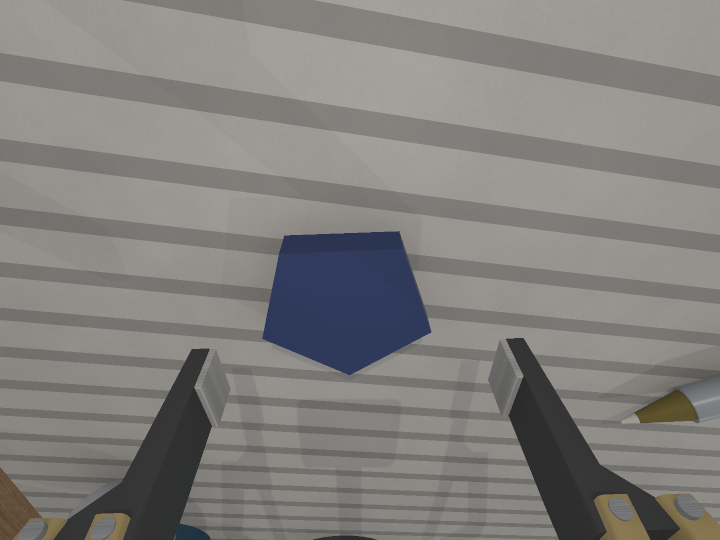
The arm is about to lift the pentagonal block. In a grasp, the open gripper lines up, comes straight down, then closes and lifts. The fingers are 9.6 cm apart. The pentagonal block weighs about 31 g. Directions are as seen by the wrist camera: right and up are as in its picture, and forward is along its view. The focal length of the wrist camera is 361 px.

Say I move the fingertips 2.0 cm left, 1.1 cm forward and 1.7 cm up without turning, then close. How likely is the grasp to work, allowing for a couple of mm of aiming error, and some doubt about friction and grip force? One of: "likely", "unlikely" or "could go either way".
could go either way

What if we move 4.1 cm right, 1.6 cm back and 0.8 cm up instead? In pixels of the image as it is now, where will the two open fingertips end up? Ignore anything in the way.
[335, 356] and [640, 345]
